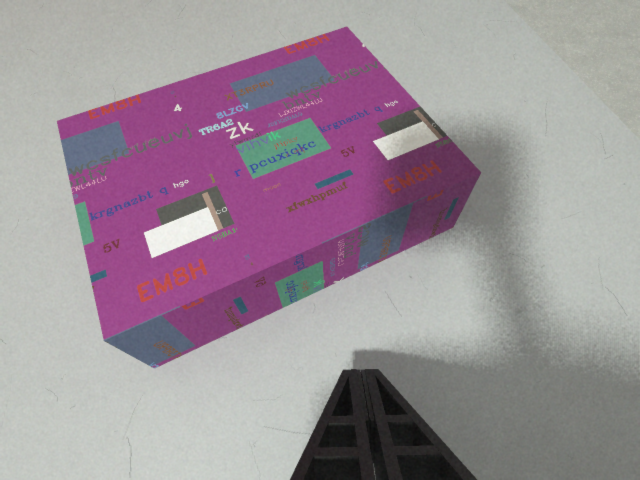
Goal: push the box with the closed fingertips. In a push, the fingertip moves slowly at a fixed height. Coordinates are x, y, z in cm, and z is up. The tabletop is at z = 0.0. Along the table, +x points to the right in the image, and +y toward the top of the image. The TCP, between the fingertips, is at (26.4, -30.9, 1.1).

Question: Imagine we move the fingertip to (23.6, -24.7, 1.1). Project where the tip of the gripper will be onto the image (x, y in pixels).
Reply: (284, 226)

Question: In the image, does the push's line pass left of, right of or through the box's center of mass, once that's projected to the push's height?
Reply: Through it

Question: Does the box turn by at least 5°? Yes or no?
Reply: No

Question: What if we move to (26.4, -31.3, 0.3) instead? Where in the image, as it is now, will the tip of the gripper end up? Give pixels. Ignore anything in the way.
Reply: (360, 404)

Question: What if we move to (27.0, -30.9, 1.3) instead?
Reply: (381, 386)
